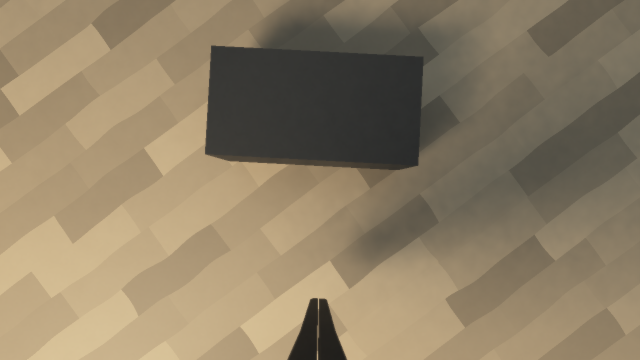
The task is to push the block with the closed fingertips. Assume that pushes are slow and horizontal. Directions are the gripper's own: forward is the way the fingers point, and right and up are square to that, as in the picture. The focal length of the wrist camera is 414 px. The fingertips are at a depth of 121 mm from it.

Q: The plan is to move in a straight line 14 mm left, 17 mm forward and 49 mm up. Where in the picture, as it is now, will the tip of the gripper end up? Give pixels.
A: [273, 128]

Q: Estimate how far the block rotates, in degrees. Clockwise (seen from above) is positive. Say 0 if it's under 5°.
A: 19

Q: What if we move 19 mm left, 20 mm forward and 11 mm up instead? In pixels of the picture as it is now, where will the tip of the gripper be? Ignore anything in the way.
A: [261, 239]
